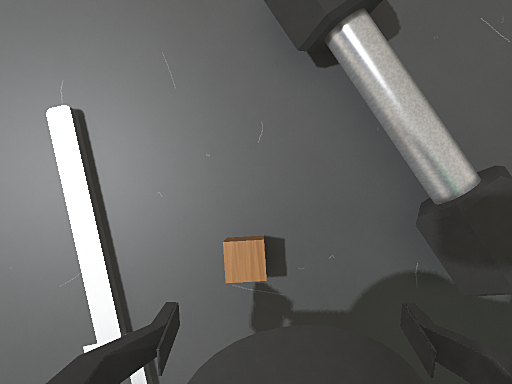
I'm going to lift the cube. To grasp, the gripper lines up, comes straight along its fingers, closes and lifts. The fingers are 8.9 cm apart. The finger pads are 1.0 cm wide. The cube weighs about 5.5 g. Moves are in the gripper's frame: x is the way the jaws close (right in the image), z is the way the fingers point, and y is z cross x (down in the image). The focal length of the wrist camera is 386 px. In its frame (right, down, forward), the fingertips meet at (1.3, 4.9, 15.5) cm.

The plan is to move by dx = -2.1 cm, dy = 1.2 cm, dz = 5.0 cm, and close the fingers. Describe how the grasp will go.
It's held firmly, and lifts cleanly.

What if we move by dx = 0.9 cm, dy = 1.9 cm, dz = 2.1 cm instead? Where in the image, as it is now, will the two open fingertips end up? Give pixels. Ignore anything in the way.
(210, 326) and (401, 326)

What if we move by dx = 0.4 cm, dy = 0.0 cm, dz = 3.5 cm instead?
(202, 273) and (384, 274)

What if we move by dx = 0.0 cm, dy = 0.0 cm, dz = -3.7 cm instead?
(154, 379) and (442, 381)

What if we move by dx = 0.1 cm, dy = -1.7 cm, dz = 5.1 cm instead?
(200, 230) and (371, 230)
